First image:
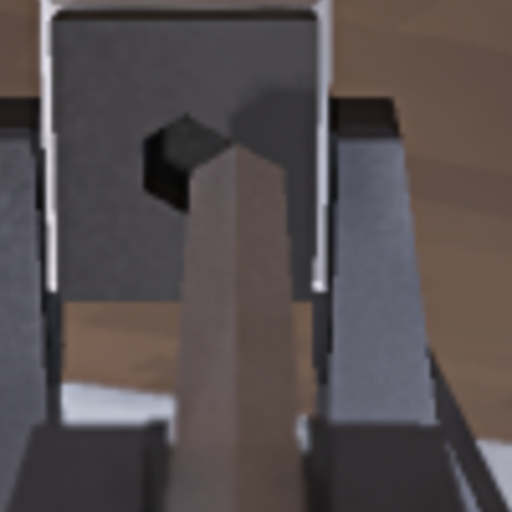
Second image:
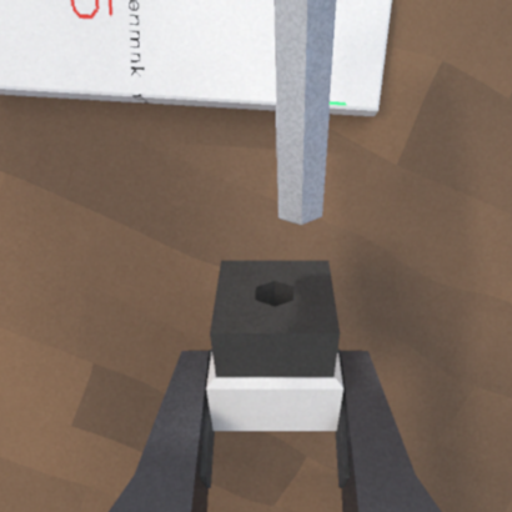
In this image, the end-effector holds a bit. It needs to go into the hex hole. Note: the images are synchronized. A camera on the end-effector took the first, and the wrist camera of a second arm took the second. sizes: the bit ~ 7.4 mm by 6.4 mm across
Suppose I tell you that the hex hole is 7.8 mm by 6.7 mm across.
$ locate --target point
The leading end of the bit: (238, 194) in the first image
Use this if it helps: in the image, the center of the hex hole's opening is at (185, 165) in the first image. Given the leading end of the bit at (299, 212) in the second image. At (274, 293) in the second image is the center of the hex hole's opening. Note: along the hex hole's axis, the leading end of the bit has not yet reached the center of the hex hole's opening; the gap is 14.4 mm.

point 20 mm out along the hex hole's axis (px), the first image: (184, 214)
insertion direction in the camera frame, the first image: [-0.01, -0.37, 0.93]
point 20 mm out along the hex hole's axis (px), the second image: (274, 175)
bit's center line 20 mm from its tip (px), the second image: (303, 58)
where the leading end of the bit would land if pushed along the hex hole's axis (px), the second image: (296, 292)
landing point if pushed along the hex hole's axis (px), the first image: (234, 160)
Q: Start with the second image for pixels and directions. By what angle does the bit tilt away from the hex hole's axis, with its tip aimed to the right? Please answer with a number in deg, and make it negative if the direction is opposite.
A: 1
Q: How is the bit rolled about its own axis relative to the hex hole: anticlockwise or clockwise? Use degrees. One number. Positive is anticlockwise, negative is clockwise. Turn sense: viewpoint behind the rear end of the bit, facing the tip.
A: 2
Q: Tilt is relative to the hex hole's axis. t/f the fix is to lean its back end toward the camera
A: false
